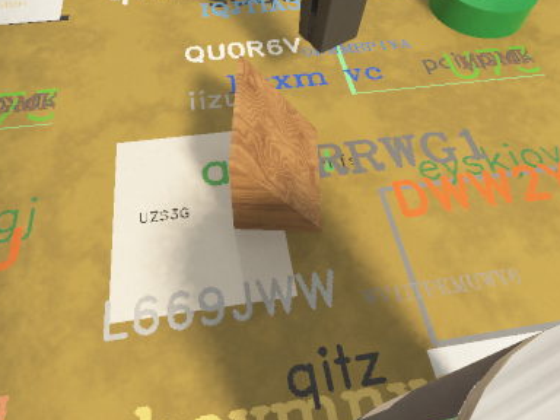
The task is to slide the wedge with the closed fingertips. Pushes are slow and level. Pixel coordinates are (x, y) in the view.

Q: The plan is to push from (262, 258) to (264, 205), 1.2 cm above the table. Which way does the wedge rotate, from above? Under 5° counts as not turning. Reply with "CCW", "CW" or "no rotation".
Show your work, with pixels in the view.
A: In the view, it goes mostly up.
The center of mass is at (267, 155). Projected to the push's height, it's at (266, 163).
The push's line passes through the center of mass.
Pushing up, through the center of mass, slides it with almost no turn.
Answer: no rotation
